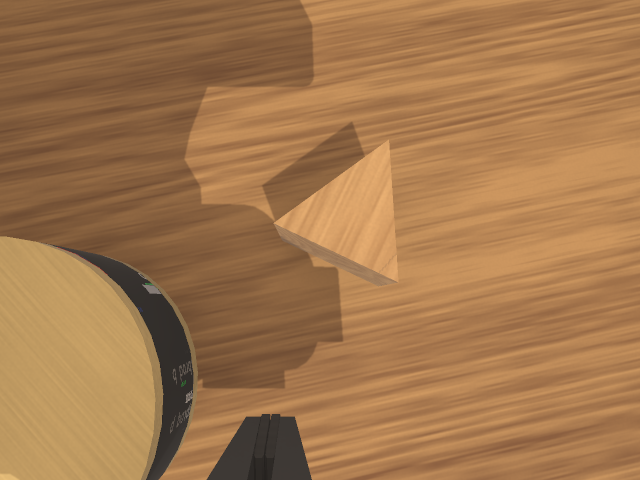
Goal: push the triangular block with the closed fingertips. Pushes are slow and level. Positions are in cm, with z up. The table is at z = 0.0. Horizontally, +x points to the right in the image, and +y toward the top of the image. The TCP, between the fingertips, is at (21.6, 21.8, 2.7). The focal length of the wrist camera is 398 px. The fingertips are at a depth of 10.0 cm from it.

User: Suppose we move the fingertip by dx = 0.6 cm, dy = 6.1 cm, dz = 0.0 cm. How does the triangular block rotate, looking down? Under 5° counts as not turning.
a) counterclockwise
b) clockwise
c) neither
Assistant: b

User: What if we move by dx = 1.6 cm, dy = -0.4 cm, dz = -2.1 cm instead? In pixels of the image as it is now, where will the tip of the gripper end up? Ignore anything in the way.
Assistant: (331, 425)

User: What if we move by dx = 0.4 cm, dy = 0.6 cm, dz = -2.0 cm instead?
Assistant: (290, 392)
